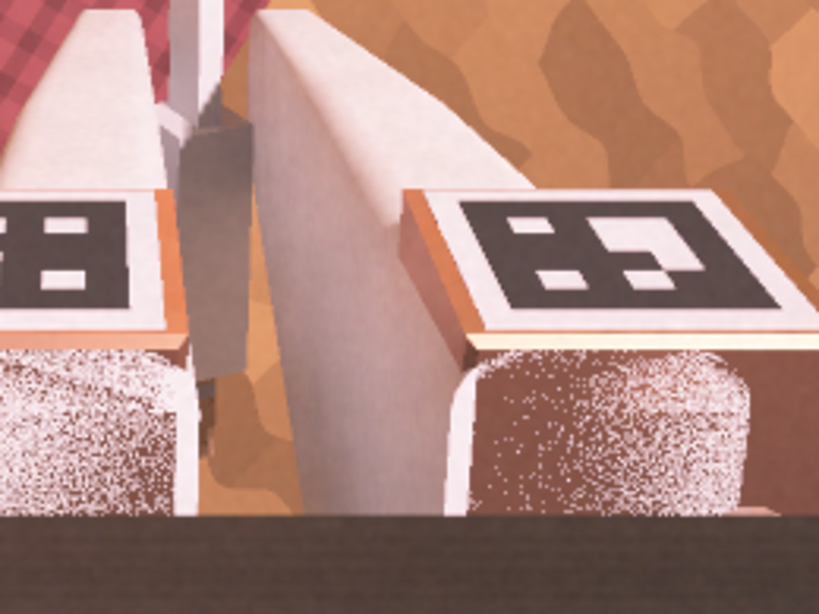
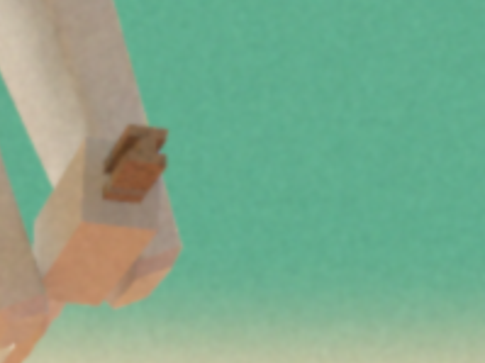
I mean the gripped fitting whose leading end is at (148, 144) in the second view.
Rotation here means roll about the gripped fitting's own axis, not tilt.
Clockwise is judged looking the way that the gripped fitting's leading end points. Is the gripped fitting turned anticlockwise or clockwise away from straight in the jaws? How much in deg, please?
25° anticlockwise

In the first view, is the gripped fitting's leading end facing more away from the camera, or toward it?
Away
